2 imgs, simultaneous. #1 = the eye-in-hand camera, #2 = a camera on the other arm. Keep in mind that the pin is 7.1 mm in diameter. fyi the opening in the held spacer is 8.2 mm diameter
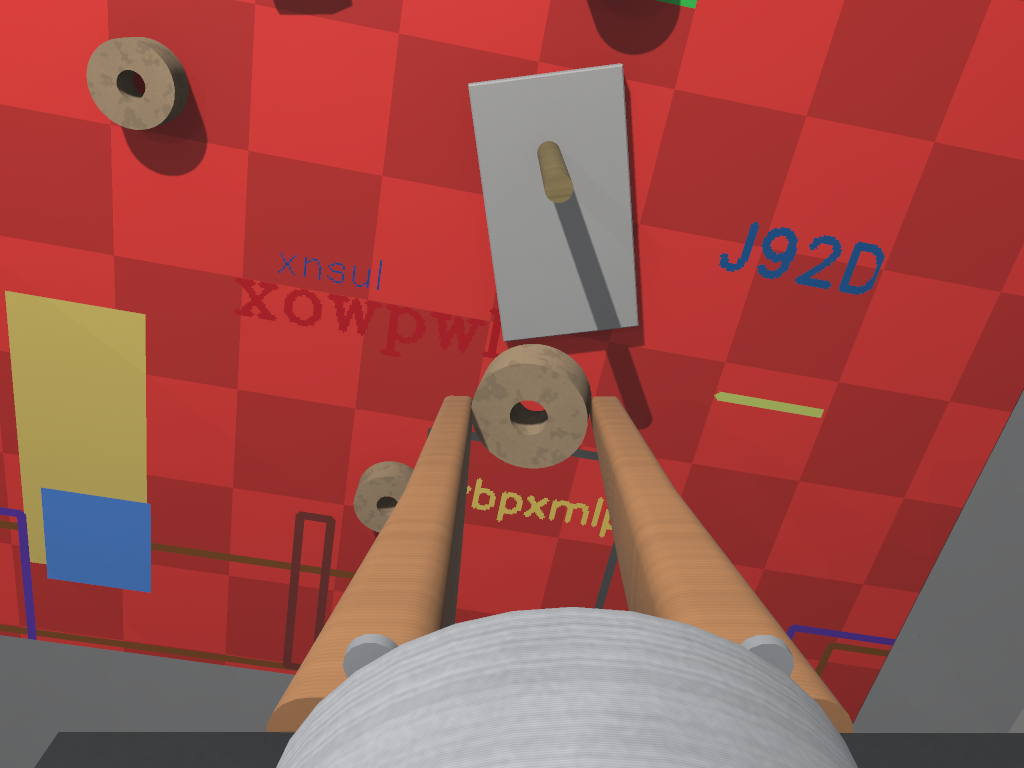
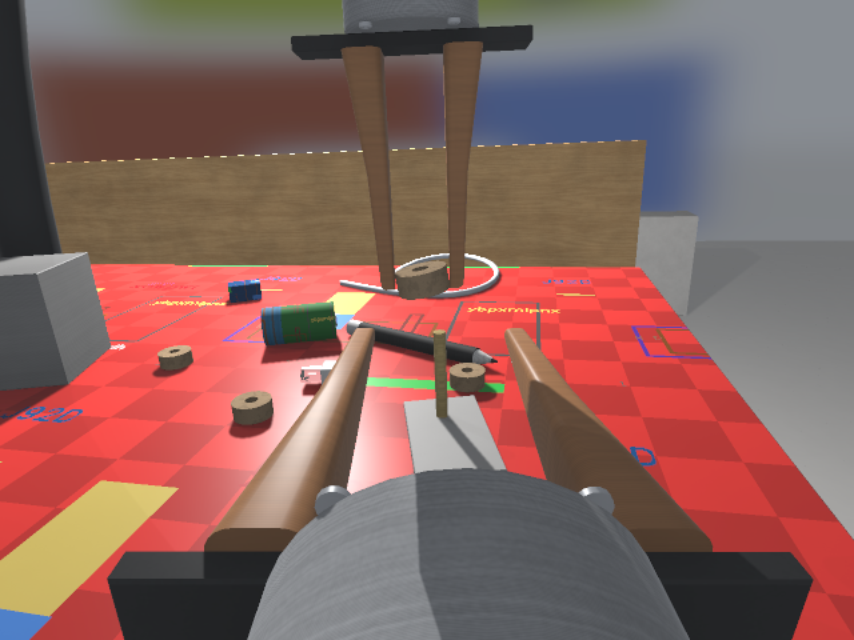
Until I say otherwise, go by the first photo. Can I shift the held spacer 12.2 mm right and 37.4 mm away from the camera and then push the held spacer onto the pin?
Not yet. That move goes the wrong way. Tilt the held spacer's back end 9° right, pivoting on its leading end. Move the held spacer 12.2 mm right and 37.4 mm toward the camera. Then slide it straight on.
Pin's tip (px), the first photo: (558, 188)
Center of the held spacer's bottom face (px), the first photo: (535, 394)
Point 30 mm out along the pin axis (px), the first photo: (567, 217)
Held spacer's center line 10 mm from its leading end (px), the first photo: (529, 415)
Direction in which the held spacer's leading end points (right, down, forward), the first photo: [0.16, -0.42, 0.89]
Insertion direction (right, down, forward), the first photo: [0.00, -0.42, 0.91]
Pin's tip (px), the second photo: (439, 331)
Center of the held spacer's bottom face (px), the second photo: (424, 291)
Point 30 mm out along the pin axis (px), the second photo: (437, 280)
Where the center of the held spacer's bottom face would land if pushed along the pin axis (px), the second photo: (427, 359)
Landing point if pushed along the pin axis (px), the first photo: (531, 336)
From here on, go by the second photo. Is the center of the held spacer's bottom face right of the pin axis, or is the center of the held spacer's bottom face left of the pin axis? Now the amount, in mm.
Left, 6.6 mm
